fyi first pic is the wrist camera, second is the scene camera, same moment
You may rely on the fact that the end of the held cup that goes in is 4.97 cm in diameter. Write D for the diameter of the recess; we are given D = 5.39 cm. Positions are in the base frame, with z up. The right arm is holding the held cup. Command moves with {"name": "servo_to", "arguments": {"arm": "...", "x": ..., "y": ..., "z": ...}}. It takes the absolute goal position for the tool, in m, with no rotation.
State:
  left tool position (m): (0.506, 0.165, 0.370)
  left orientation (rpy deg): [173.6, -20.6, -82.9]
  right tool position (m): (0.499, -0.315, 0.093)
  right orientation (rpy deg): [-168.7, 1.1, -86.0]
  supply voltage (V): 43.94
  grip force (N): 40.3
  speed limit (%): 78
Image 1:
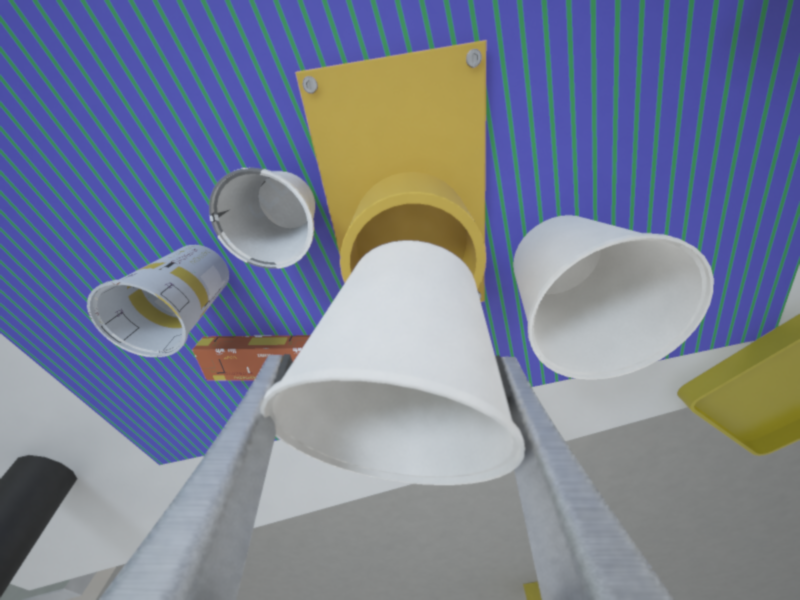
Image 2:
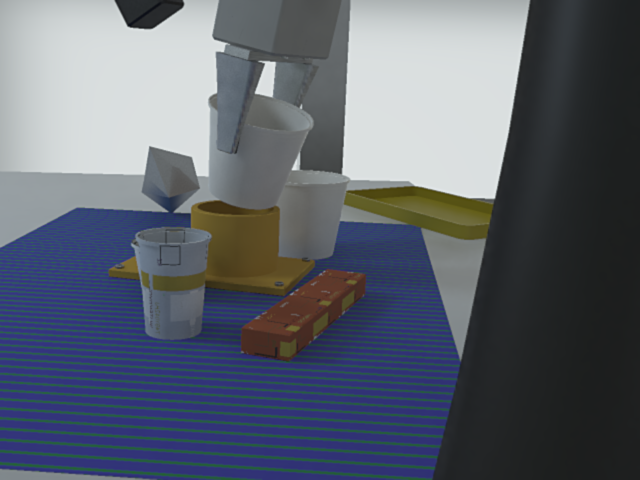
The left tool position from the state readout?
(0.506, 0.165, 0.370)
